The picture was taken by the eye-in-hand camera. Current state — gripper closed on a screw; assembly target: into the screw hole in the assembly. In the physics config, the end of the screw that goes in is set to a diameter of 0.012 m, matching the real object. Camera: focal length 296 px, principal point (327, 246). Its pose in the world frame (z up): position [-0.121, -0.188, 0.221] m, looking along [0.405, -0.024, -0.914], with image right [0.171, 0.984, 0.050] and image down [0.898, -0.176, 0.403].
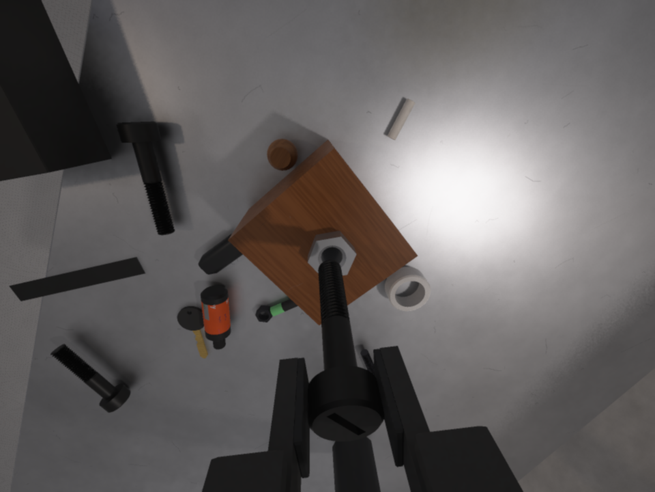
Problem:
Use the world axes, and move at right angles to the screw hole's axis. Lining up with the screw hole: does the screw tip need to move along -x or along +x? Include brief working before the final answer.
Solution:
Move right ≈ 2.0 mm, along [0.05, 1.00, 0.00]
Move farther from the camera ≈ 3.1 mm, along [1.00, -0.05, 0.00]
x: 2.0 × 0.05 + 3.1 × 1.0 = 3.2 mm
So: +x

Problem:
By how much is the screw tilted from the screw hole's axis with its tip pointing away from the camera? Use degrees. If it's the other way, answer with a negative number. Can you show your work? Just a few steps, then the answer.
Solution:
If it were straight, the screw would be seen about 28° from end-on
It's seen about 37° from end-on
Its rear end leans 37 - 28 = 9° farther from the camera, so its tip points closer to the camera
So: -9

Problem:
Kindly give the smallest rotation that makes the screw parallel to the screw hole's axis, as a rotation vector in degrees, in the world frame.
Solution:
[-1, -9, 0]

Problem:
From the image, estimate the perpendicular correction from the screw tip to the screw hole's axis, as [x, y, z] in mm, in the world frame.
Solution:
[3.2, 1.9, 0.0]

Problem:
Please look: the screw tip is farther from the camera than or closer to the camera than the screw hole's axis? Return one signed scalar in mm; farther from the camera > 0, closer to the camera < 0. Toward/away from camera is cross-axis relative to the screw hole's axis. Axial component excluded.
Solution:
-3.1

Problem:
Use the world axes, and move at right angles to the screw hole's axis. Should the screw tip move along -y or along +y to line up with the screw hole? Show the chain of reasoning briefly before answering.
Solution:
Move right ≈ 2.0 mm, along [0.05, 1.00, 0.00]
Move farther from the camera ≈ 3.1 mm, along [1.00, -0.05, 0.00]
y: 2.0 × 1.0 + 3.1 × -0.05 = 1.8 mm
So: +y

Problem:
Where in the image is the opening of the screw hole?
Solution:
(332, 258)

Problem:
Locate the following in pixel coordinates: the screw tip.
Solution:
(329, 268)

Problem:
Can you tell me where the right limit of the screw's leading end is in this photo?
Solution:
(340, 267)

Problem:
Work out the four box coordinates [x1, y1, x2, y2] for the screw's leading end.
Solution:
[318, 259, 340, 277]

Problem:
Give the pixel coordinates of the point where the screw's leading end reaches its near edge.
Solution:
(328, 259)

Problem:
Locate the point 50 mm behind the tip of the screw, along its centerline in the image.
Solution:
(338, 352)

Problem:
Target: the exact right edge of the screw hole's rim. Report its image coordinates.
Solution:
(342, 256)

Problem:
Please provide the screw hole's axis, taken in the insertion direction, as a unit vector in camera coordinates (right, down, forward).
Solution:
[-0.05, -0.40, 0.91]

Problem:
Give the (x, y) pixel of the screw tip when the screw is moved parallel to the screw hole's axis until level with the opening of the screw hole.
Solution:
(327, 254)

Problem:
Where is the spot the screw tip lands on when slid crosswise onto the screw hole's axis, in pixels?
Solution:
(334, 273)
